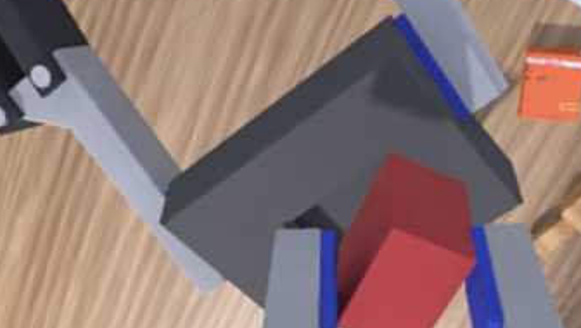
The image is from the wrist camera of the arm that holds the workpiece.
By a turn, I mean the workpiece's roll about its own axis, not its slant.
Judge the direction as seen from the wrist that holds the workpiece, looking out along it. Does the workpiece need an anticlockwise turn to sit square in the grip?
yes
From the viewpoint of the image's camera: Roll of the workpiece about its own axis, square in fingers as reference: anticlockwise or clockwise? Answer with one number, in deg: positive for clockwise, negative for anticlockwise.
26
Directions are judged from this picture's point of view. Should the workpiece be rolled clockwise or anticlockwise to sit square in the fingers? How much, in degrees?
anticlockwise, 26 degrees
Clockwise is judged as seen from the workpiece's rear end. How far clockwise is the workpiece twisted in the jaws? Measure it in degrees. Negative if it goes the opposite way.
26
